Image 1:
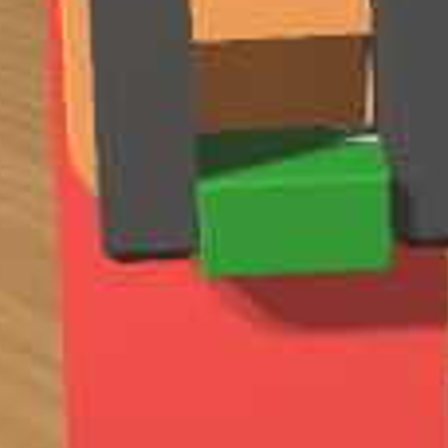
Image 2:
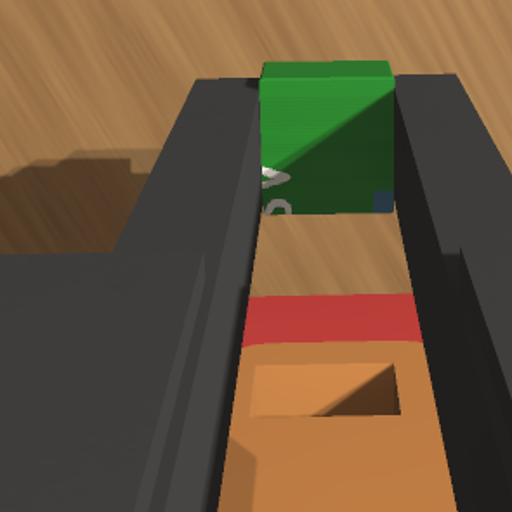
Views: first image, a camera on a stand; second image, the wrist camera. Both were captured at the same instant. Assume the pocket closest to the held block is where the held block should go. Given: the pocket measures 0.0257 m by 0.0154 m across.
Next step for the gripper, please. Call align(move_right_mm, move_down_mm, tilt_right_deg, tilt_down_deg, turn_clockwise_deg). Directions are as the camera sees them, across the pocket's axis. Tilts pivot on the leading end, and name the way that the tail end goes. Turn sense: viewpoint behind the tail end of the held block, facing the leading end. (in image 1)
align(1.1, 0.1, 0, 0, 0)
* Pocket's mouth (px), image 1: [270, 97]
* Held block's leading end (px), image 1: [282, 172]
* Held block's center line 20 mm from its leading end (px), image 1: [294, 220]
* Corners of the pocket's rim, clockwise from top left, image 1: [165, 43], [371, 32], [374, 151], [170, 161]
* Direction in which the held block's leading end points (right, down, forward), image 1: [0.02, -0.25, 0.97]
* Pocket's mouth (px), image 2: [324, 389]
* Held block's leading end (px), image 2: [328, 201]
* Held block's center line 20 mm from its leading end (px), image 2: [326, 87]
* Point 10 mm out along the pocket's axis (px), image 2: [323, 338]
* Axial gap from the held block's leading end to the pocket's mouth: 36 mm
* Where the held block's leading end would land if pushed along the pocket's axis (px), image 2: [331, 389]
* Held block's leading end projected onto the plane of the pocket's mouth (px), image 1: [261, 96]

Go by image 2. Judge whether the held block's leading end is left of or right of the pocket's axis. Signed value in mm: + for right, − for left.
1

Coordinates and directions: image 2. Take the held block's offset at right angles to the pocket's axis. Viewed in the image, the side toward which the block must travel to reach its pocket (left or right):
Left
